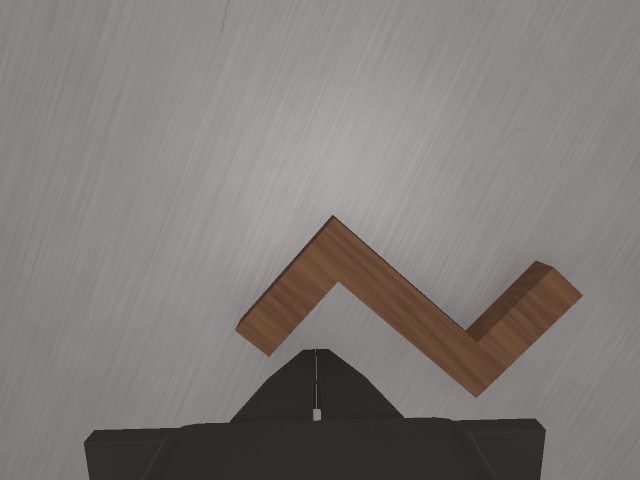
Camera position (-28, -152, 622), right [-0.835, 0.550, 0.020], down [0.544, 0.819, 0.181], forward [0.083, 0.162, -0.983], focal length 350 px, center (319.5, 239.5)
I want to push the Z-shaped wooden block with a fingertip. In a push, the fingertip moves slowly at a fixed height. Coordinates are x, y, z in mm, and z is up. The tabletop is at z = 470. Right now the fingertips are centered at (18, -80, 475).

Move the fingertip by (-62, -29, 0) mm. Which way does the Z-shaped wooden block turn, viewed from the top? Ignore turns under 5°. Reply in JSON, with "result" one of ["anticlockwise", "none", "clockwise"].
{"result": "clockwise"}
